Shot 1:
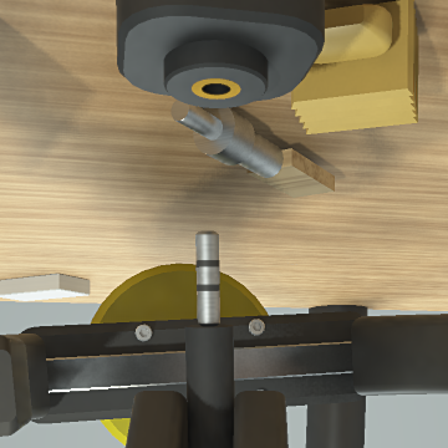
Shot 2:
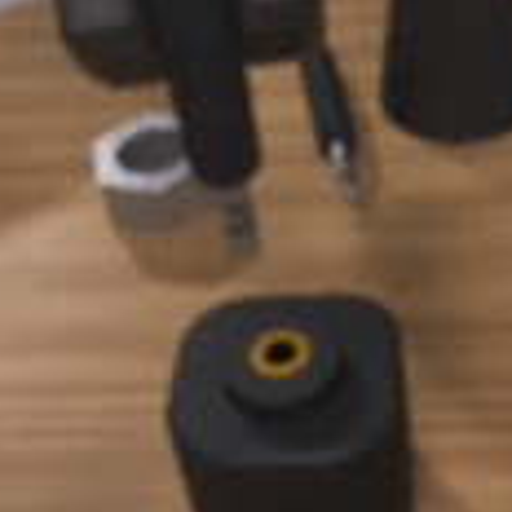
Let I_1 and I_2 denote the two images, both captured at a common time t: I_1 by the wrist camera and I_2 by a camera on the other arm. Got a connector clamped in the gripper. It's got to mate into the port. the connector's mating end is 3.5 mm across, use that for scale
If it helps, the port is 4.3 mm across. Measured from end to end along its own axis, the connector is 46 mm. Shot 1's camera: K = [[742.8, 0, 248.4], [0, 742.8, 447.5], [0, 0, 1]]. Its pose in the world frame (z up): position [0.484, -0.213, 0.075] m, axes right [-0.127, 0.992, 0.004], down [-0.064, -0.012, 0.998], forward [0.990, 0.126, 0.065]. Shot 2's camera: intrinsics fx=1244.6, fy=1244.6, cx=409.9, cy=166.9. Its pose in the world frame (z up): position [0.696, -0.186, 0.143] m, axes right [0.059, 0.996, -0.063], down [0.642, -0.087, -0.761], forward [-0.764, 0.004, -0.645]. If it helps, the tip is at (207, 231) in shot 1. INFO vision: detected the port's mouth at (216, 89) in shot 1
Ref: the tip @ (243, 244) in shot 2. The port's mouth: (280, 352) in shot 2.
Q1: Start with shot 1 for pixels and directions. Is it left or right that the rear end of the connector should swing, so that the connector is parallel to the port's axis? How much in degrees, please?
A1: left, 1°
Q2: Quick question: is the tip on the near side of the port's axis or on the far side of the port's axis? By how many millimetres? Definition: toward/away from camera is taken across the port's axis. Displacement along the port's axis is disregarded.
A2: far side, 2 mm
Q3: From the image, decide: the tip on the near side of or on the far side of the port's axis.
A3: far side
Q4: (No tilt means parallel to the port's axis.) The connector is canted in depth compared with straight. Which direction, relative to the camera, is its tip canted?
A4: Toward the camera
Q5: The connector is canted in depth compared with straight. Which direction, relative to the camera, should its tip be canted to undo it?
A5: Away from the camera
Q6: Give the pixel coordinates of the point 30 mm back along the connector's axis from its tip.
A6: (211, 427)
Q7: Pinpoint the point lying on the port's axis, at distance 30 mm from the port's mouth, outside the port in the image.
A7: (217, 297)
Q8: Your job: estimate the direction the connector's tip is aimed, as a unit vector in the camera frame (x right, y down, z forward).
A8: [-0.01, -0.97, -0.24]
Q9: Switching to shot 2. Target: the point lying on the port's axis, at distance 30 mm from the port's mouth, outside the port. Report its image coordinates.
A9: (242, 163)
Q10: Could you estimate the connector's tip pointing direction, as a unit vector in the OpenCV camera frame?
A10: [0.03, 0.64, 0.76]
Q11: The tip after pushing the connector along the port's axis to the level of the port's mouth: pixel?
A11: (268, 364)
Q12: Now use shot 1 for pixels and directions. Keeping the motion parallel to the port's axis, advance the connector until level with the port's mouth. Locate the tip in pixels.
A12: (205, 93)
